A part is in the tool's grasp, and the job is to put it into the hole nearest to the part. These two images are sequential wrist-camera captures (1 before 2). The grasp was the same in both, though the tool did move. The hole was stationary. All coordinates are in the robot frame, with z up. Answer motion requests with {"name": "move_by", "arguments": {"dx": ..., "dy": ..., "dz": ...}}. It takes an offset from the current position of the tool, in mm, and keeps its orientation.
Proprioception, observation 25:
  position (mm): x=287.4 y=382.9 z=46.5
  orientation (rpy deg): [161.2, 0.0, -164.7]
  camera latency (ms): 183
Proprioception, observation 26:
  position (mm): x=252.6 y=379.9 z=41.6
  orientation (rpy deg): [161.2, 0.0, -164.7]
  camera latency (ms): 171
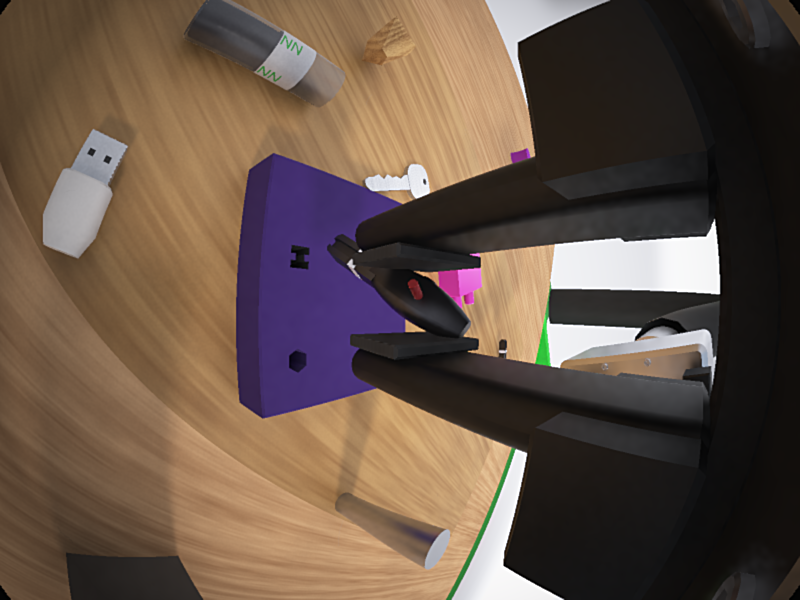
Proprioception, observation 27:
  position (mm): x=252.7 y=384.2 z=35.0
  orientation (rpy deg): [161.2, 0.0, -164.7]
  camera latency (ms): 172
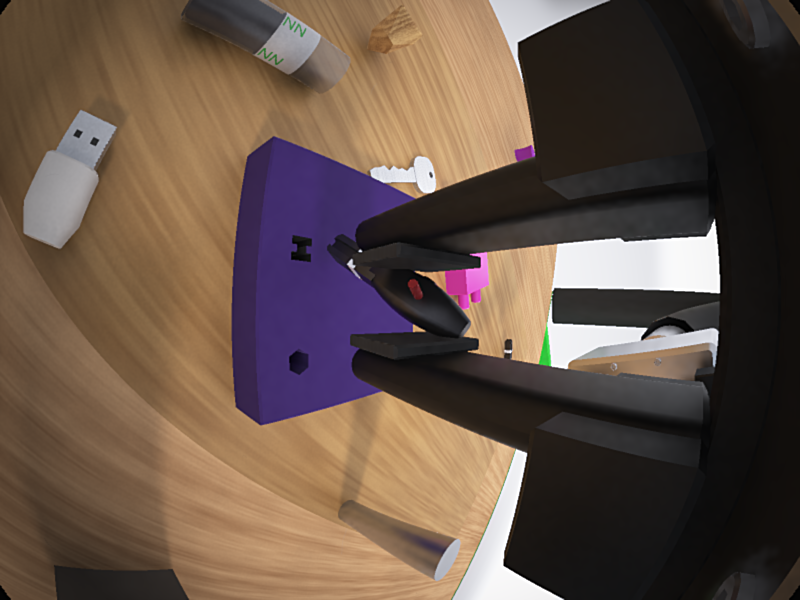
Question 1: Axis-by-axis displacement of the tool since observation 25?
x=-34.7 y=1.3 z=-11.5
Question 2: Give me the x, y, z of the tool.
x=252.7 y=384.2 z=35.0
